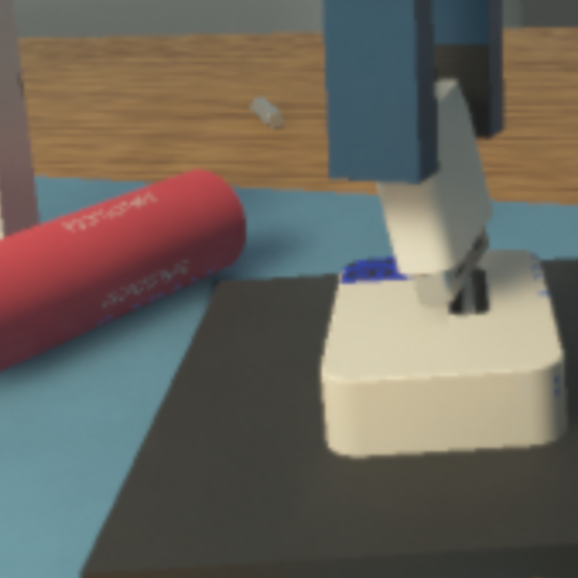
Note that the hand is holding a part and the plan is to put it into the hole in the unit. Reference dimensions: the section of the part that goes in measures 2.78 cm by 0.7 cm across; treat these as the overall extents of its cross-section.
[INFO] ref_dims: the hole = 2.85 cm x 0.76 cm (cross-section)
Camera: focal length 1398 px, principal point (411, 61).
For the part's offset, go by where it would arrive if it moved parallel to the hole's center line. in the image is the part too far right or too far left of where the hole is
too far left

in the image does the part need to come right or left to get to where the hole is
right

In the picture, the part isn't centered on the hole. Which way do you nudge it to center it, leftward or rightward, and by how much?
Rightward, 2.1 mm

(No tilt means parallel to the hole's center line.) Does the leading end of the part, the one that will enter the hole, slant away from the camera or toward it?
away

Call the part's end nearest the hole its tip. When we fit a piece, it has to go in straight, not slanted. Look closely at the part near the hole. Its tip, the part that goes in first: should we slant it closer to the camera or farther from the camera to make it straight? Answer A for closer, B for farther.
A

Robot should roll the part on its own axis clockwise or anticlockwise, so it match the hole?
anticlockwise

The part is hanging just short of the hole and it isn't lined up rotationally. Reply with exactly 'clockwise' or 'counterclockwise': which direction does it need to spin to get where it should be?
counterclockwise

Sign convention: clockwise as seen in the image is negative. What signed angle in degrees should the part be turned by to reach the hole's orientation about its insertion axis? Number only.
20

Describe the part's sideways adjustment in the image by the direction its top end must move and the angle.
Right, 10°
